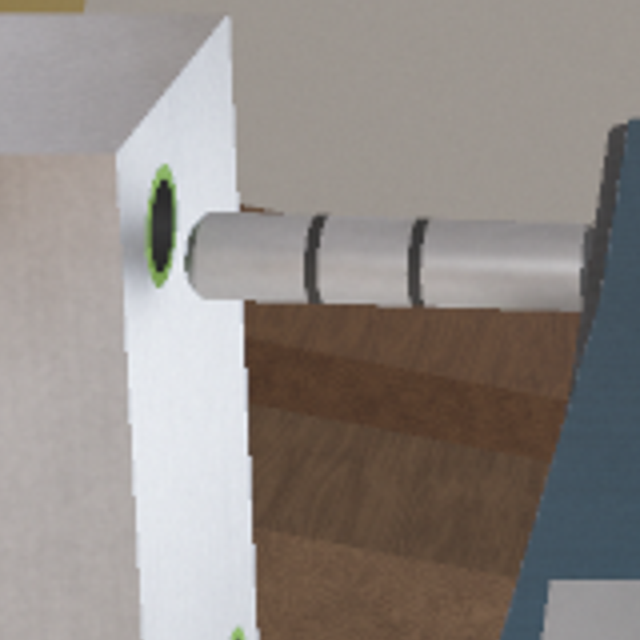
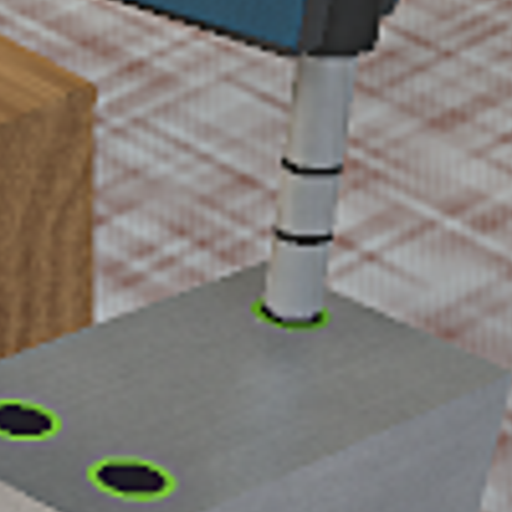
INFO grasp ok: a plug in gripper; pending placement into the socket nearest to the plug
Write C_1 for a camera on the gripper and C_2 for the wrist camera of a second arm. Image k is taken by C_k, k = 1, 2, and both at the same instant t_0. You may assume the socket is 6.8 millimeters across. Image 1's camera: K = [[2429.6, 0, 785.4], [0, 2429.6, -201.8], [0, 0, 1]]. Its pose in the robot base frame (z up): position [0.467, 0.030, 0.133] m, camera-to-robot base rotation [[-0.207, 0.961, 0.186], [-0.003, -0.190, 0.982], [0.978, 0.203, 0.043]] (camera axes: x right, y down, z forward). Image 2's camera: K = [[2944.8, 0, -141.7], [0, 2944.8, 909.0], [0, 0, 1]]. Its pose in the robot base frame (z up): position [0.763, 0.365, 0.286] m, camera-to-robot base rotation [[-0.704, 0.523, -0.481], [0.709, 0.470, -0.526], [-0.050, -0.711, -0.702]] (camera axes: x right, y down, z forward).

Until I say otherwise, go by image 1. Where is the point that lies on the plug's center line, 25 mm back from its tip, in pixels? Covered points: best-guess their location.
(531, 265)
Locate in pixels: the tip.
(193, 254)
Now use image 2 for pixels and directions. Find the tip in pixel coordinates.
(291, 312)
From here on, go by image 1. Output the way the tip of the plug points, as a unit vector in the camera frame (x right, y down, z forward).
[-1.00, -0.02, 0.05]
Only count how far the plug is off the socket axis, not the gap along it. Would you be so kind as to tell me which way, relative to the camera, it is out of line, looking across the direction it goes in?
Away from the camera
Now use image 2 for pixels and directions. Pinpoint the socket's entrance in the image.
(290, 313)
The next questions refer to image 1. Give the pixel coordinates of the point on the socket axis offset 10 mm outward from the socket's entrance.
(300, 225)
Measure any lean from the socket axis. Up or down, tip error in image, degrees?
Up 2°
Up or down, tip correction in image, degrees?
Down 2°
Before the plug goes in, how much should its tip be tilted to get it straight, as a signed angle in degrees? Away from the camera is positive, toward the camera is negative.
-3°
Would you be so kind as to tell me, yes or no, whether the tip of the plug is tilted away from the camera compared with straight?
Yes
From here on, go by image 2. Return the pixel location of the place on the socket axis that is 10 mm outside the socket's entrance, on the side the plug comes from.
(307, 228)
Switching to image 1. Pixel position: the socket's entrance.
(161, 225)
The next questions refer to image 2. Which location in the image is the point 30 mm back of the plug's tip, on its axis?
(329, 40)
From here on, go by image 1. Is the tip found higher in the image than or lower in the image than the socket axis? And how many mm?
Lower, 2.1 mm
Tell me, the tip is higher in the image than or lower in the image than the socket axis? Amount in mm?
Lower, 2.1 mm
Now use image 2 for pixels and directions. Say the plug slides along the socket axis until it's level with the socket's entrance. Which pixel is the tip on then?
(288, 326)
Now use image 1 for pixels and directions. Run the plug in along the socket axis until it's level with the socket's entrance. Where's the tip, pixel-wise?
(170, 254)
